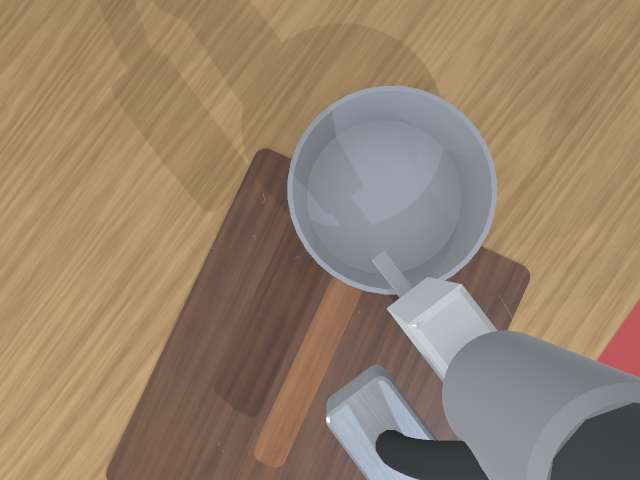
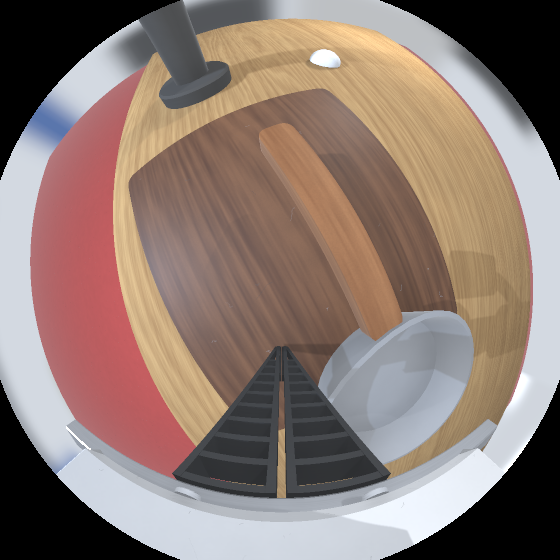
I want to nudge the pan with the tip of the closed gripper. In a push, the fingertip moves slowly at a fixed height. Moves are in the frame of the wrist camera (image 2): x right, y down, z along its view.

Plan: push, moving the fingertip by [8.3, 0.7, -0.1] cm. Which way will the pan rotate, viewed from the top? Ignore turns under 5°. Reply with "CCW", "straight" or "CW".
CW
